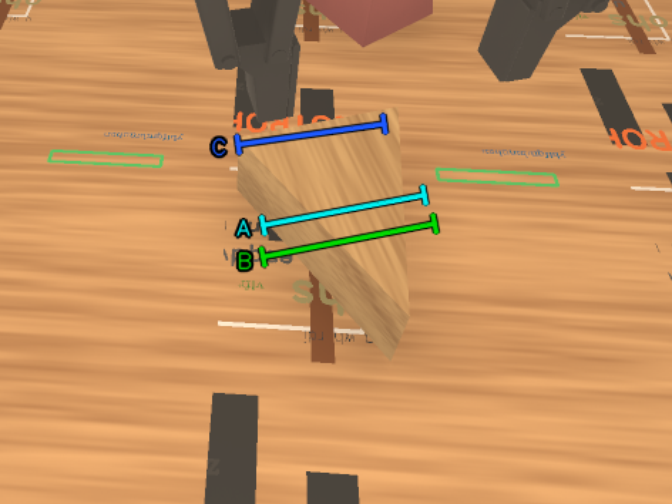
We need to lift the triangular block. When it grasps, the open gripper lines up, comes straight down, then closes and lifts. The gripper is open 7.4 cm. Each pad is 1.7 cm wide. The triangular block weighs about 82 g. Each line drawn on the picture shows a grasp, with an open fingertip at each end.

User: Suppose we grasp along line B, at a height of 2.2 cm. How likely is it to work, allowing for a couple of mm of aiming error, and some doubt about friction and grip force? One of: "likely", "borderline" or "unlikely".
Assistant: likely
